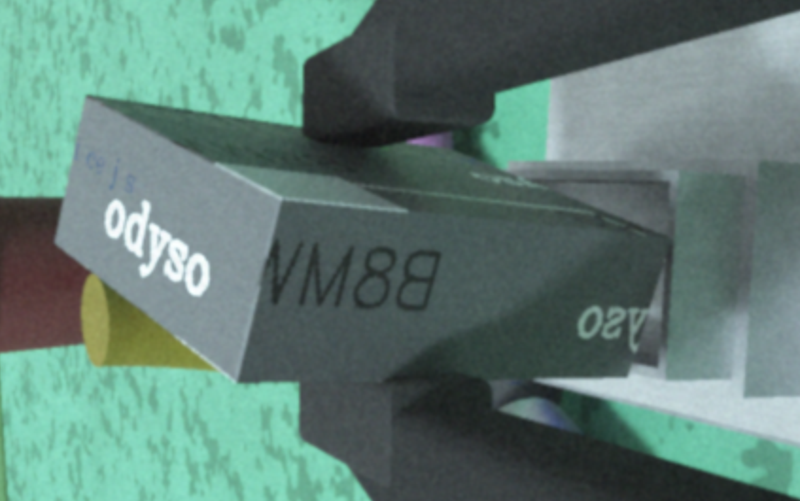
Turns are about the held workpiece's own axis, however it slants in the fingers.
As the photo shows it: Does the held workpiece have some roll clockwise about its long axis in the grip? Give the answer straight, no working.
Yes
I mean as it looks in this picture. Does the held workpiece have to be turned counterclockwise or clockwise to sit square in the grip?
Counterclockwise
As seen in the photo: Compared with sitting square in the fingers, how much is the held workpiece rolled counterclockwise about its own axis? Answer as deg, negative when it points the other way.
-18
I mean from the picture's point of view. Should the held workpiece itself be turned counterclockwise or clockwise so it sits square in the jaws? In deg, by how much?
Counterclockwise, 18 degrees
